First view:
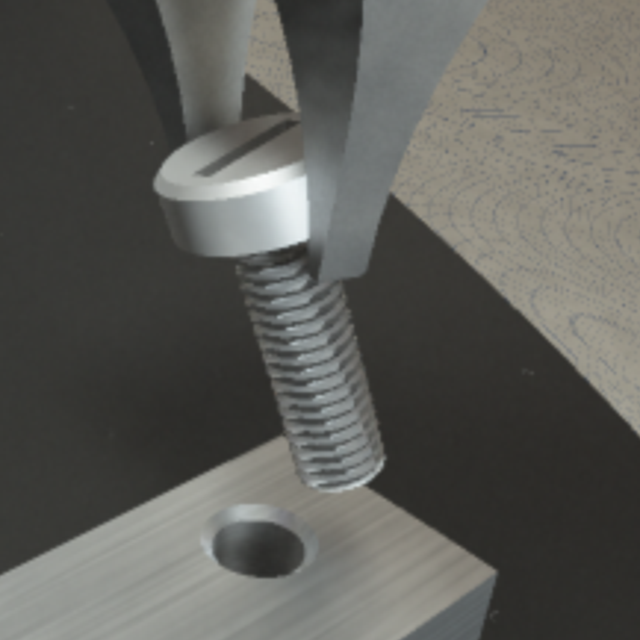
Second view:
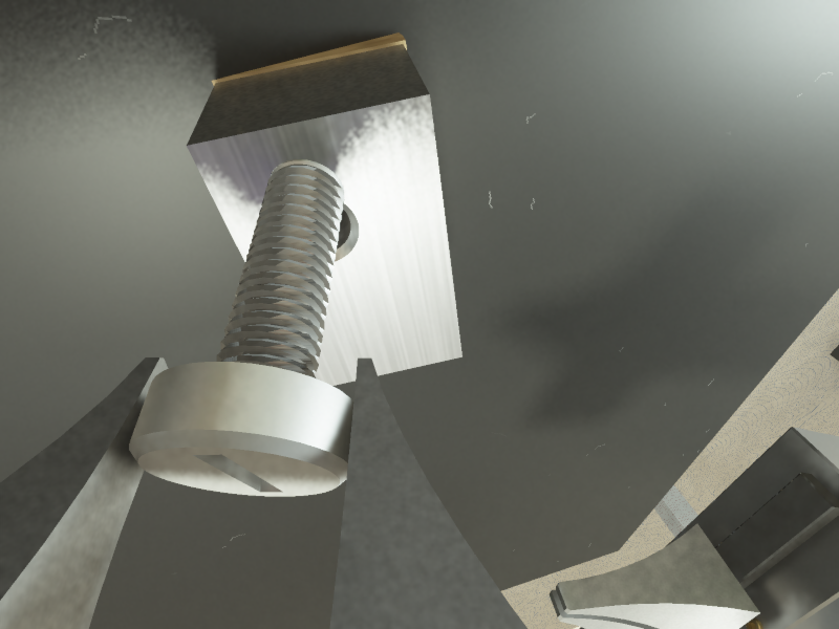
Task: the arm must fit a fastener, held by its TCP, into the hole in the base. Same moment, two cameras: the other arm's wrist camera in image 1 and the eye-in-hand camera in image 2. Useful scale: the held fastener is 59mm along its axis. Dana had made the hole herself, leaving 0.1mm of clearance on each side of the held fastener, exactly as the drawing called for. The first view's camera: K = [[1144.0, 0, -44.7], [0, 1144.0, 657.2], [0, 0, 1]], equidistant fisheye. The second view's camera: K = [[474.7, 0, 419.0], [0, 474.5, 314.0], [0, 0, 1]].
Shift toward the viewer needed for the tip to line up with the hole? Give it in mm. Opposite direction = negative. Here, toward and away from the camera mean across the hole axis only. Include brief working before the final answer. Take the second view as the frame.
The second view: tip at (307, 187), hole at (318, 231)
The first view: tip at (341, 465), hole at (259, 539)
Let g be the gap along the axis, d the offset away from the second view's camera, and s the offset to the right in the second view
s ≈ -2.3 mm
In the second view it looks -8.9 mm out along the axis: 0.54 g + 0.84 d + 0.01 s = -8.9
In the first view it looks 14.0 mm out along the axis: 0.79 g - 0.32 d - 0.52 s = 14.0
Solving: g = 9.5 mm, d = -16.7 mm
Answer: -16.7
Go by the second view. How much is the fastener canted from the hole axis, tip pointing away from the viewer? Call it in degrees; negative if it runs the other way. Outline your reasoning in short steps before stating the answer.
If it were straight, the fastener would be seen about 28° from end-on
It's seen about 45° from end-on
Its back end leans 45 - 28 = 17° away from the viewer, so its tip points toward the viewer
Answer: -17
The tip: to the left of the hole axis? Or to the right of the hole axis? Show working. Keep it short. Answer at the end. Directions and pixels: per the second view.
Tip at (307, 187), hole at (318, 231)
Gap along the axis ≈ 9.5 mm
Pushed straight in, it lands at (308, 167)
Its miss has a component of 9.9 px to the left
Scale that way ≈ 4.37 px/mm
Offset = 9.9 / 4.37 = 2.3 mm
Answer: left
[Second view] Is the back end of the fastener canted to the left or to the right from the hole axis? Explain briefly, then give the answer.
Tip at (307, 187)
50 mm back along its center line: (256, 418)
If it were straight, that would be at (304, 368)
The difference has a component of 53.9 px to the left
At about 7.33 px/mm, that's 53.9 / 7.33 = 7.4 mm
Its back end leans asin(7.4 / 50) = 9° that way, so its tip points to the right
Answer: left
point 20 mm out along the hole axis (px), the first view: (268, 440)
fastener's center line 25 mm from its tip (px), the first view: (307, 340)
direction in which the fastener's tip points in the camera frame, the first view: [0.39, 0.70, 0.59]
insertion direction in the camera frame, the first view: [0.09, 0.72, 0.69]
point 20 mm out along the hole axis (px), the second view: (318, 281)
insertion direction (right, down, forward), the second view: [-0.16, -0.67, 0.72]
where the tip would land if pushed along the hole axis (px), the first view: (335, 510)
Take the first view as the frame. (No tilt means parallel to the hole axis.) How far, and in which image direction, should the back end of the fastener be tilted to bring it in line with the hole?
18° to the right
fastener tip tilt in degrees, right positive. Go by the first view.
18
